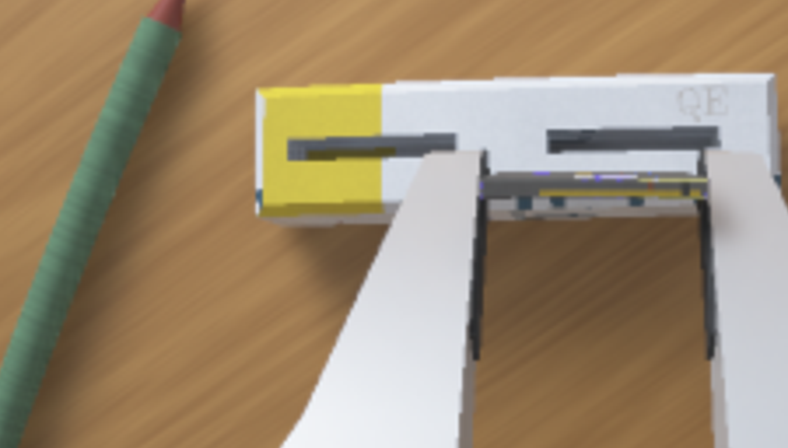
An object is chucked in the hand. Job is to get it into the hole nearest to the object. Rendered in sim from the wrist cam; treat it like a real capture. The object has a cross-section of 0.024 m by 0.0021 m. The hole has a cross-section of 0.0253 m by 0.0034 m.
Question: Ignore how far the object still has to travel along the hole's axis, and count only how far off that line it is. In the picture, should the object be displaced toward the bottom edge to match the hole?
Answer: No
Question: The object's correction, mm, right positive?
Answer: 6 mm
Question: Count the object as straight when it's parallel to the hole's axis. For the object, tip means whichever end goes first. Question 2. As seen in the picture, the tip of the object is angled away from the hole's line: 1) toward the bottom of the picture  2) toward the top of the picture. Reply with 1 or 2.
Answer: 2
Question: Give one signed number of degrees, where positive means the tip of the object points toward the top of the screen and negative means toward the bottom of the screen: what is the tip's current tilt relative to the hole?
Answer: 8
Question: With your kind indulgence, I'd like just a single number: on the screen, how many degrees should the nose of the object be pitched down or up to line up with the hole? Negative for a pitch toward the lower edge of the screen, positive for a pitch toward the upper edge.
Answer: -8°
